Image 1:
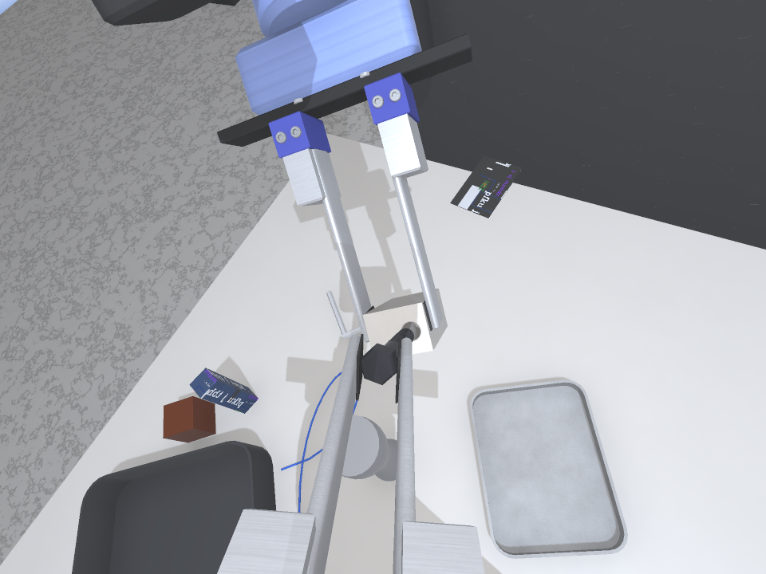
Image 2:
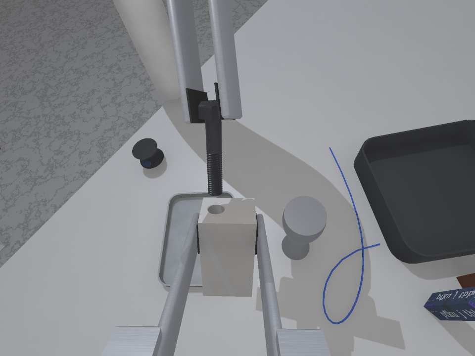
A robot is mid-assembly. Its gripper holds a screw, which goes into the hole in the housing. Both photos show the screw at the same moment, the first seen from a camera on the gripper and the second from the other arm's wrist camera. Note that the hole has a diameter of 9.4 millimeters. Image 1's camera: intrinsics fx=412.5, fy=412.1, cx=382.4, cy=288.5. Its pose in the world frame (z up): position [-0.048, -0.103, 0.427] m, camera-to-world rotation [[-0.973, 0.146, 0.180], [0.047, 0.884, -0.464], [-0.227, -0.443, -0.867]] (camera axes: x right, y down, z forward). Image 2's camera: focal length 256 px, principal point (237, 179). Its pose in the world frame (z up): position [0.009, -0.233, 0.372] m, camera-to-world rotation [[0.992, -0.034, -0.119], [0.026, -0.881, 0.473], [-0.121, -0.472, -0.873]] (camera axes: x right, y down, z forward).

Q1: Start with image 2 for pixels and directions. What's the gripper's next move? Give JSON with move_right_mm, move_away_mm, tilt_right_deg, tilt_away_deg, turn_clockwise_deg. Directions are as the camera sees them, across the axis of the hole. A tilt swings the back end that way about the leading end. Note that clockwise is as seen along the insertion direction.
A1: {"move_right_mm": 0.1, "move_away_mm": 0.2, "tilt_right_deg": 0, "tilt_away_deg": 0, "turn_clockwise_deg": 0}
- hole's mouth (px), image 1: (410, 331)
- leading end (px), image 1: (406, 336)
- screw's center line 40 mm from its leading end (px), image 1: (383, 360)
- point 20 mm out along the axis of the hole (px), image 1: (401, 341)
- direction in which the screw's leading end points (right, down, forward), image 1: [0.27, -0.12, 0.96]
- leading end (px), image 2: (215, 192)
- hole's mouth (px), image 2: (216, 208)
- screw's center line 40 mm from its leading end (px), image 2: (213, 121)
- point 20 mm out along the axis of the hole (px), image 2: (215, 178)
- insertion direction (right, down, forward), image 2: [-0.02, 0.87, 0.49]
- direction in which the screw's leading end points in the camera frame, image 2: [-0.02, 0.87, 0.49]
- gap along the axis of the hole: 11.0 mm
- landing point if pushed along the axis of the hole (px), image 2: (215, 208)
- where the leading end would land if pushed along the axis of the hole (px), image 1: (410, 331)
